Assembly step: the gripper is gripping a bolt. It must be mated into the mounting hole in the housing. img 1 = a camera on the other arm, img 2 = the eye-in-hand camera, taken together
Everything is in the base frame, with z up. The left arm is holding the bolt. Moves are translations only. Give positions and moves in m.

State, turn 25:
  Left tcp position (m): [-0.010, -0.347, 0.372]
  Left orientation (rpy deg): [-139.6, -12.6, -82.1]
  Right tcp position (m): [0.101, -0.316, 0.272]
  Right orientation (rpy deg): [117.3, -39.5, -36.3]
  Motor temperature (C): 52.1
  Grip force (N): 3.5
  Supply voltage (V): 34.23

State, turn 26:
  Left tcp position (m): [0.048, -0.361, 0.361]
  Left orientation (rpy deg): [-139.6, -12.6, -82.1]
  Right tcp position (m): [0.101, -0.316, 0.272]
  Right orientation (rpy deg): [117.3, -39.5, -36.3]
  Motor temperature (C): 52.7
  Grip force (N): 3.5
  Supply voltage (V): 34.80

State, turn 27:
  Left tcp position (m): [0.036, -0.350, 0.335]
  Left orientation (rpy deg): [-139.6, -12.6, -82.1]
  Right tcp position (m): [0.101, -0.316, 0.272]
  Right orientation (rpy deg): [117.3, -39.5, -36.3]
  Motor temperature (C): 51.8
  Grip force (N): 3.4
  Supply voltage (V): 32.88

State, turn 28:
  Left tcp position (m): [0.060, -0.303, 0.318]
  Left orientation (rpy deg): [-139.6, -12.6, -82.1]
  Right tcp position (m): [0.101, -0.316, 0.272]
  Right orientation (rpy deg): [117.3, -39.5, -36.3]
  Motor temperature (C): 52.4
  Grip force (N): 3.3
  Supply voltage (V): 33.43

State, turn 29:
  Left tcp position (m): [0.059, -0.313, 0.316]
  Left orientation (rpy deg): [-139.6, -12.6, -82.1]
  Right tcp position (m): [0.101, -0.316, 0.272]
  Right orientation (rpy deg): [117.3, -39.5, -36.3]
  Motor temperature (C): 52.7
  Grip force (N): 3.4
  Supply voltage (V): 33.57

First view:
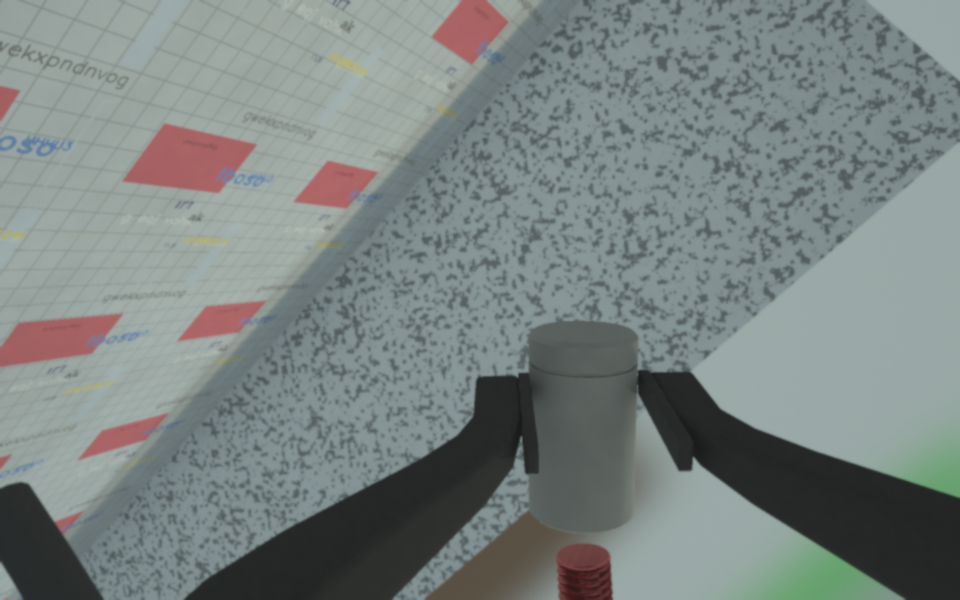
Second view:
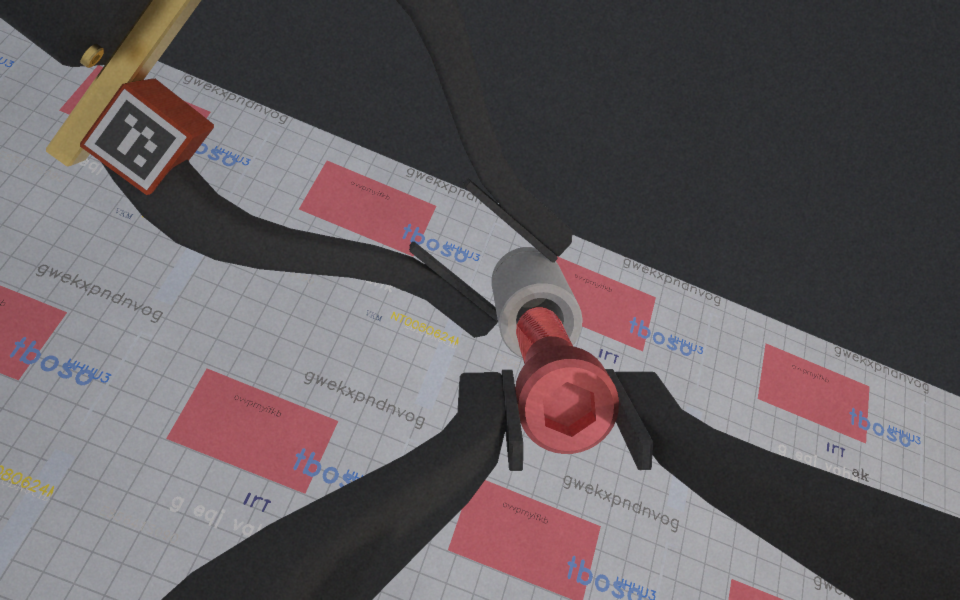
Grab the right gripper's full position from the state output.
[0.101, -0.316, 0.272]
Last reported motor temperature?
52.7 C
